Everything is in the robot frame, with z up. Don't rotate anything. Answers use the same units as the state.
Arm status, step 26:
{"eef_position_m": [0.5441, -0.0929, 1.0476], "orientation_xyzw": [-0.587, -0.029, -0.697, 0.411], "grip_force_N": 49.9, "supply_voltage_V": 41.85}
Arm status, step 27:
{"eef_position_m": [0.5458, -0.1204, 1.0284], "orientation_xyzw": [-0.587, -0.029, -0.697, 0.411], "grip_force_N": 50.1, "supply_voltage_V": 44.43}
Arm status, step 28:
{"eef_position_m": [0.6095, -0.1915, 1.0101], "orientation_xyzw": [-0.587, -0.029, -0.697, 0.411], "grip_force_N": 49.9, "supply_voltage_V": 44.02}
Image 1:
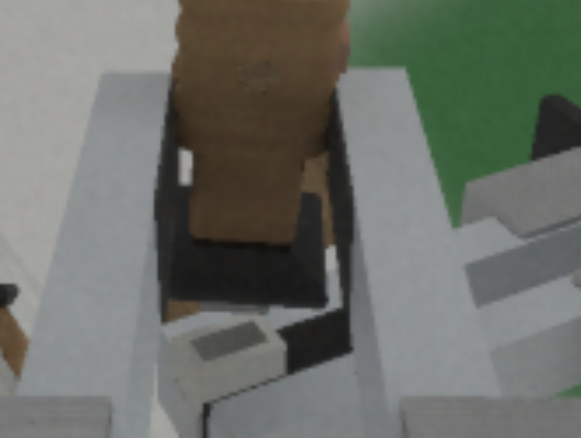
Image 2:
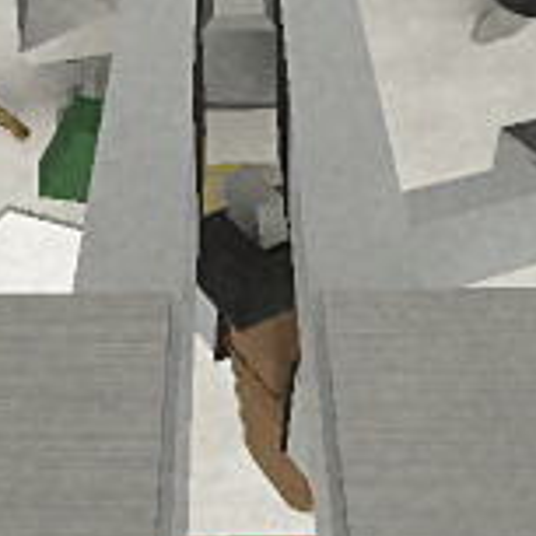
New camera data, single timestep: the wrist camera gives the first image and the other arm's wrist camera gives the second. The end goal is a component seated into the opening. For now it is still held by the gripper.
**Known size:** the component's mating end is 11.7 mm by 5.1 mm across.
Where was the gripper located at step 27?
[0.5458, -0.1204, 1.0284]

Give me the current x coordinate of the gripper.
0.6095 m
